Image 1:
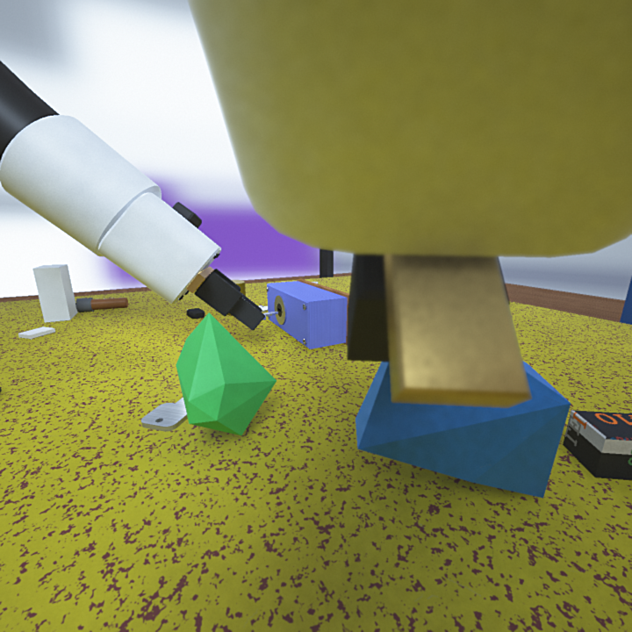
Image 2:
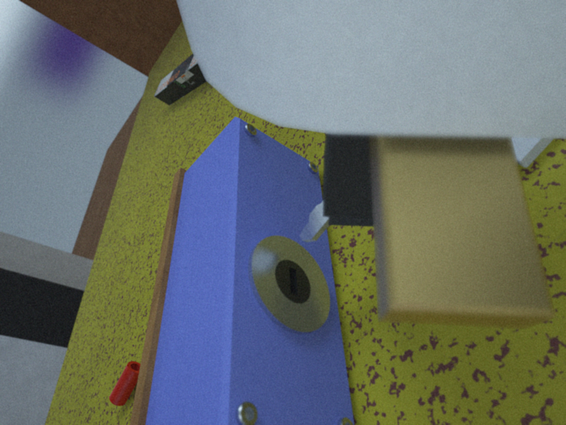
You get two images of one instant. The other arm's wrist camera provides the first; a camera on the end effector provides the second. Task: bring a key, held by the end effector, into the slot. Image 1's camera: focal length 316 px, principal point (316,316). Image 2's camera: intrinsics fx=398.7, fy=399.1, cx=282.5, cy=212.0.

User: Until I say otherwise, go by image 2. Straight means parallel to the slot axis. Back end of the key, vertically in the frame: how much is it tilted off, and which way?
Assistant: 15°, up
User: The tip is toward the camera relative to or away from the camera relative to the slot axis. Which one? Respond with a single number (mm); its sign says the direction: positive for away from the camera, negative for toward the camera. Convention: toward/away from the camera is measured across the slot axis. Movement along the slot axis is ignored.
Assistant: 6.8
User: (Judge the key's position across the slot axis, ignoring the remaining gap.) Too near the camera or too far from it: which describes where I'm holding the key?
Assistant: Too far from it.
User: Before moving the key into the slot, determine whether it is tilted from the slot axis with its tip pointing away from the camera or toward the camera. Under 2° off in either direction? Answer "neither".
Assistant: toward
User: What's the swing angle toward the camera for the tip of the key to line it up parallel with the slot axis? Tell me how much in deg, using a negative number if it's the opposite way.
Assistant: -12
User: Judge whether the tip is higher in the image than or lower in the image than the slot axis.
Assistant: higher
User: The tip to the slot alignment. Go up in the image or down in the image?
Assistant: down
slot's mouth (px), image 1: (279,310)
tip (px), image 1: (277,312)
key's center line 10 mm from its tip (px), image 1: (269,314)
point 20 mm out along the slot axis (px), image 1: (260,312)
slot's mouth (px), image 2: (293,281)
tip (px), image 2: (303,238)
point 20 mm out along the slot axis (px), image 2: (343,250)
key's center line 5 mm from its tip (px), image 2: (313,226)
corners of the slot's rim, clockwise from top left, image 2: (289,267), (295,269), (297,295), (290,293)
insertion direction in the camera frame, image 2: [-0.64, 0.50, 0.58]
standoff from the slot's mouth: 6.4 mm
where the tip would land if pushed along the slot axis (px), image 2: (289,248)
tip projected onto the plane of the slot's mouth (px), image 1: (283,311)
